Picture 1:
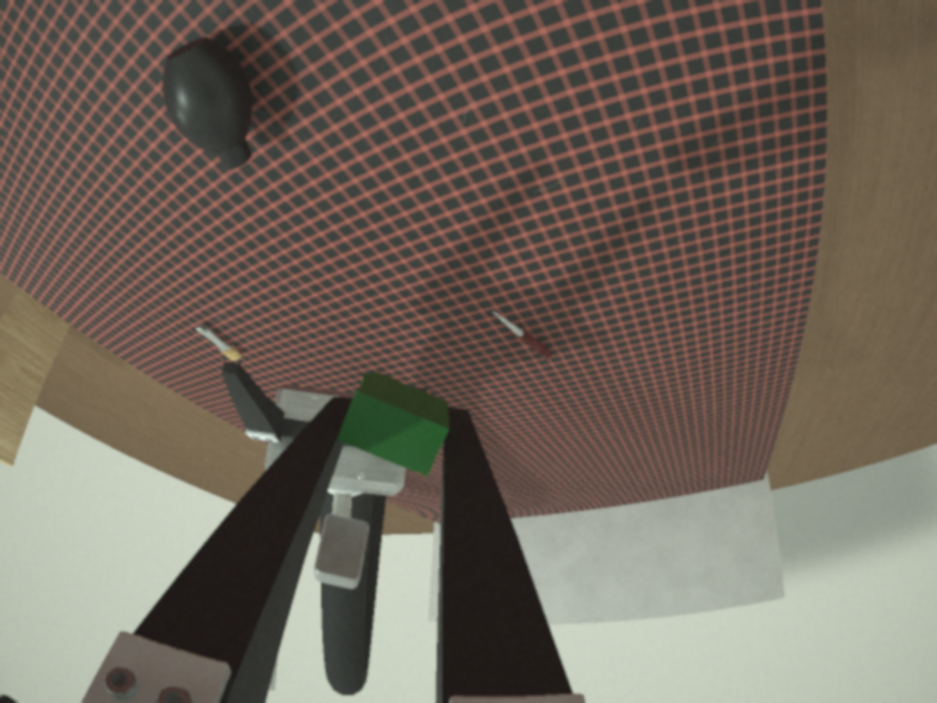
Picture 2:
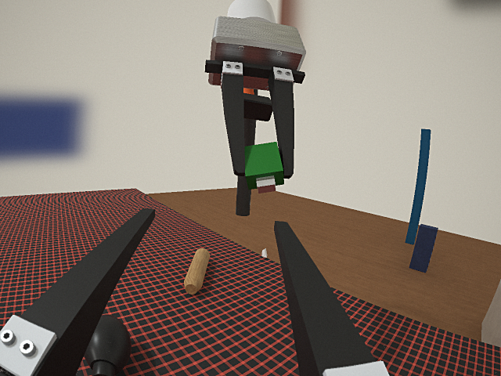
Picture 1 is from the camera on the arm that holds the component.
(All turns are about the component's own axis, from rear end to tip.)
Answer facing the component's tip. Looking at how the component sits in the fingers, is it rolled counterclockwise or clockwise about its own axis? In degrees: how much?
Counterclockwise, 18°

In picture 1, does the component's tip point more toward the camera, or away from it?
Away

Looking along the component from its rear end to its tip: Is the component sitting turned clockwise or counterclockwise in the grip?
Clockwise

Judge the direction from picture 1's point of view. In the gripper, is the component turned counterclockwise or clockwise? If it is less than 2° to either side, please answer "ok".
Clockwise
